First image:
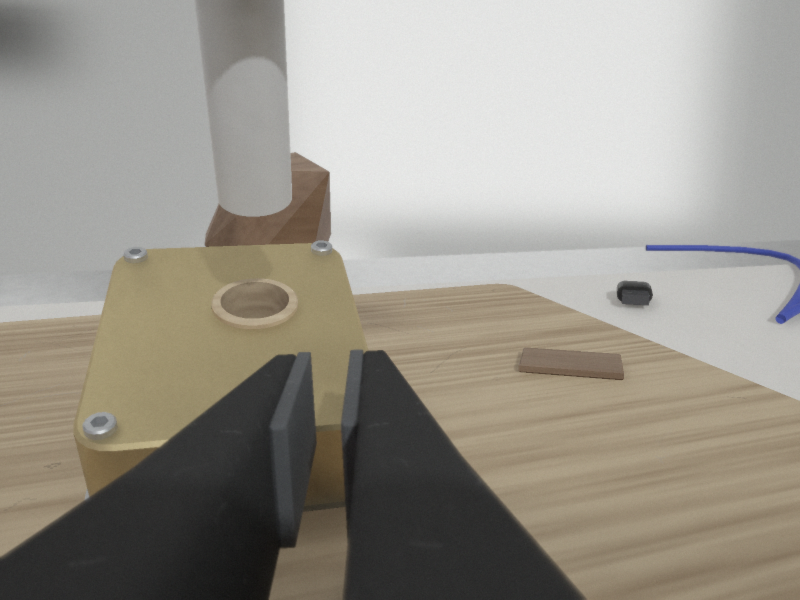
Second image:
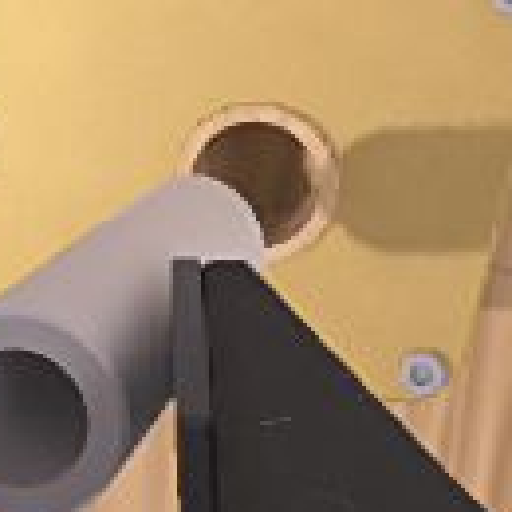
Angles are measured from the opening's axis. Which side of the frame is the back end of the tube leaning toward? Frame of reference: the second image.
Left

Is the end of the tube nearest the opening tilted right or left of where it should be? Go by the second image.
right

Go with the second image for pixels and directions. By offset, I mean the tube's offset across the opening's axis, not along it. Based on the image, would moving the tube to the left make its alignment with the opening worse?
Yes

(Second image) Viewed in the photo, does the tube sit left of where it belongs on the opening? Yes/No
Yes

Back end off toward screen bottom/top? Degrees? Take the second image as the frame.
Toward screen top, 3°

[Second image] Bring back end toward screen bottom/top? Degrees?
Toward screen bottom, 3°

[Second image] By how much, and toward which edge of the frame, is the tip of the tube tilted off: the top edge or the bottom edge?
3° toward the bottom edge
